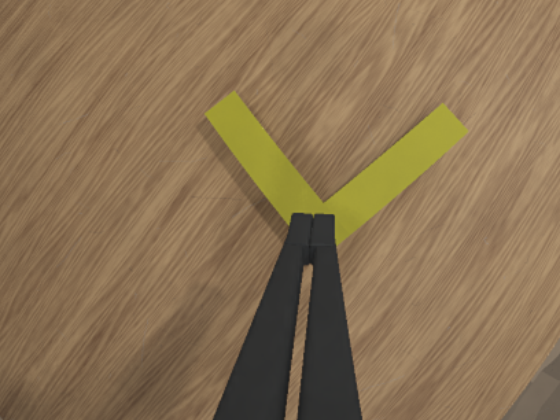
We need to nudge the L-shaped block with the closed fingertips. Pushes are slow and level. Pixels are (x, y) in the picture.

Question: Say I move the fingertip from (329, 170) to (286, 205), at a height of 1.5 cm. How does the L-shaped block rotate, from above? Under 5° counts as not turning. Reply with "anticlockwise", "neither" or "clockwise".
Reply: neither
